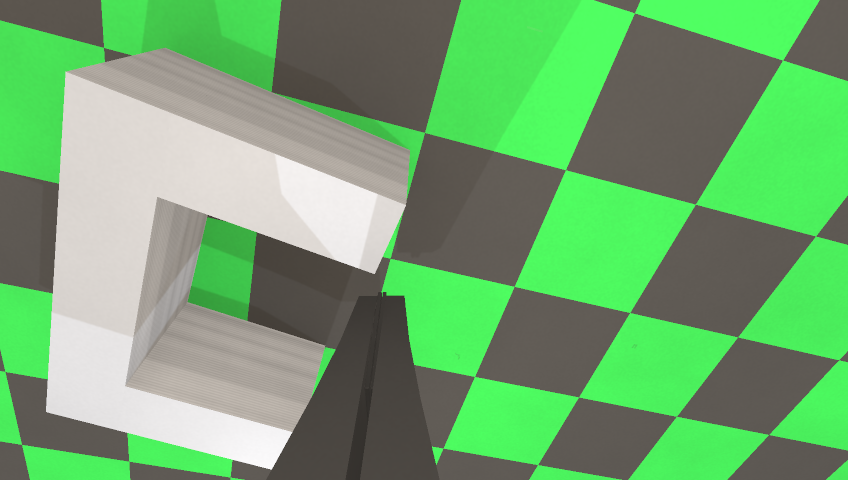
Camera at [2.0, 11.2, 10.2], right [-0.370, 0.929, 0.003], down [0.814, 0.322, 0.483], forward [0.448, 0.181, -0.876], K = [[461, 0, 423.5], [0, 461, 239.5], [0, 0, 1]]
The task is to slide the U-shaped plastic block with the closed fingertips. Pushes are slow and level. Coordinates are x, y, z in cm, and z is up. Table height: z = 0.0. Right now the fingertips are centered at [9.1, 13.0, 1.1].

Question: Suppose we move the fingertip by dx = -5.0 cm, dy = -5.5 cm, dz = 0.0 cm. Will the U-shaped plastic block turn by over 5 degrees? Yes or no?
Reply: Yes

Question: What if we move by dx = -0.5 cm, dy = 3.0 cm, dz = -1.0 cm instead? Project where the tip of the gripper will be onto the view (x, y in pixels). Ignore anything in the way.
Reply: [495, 313]
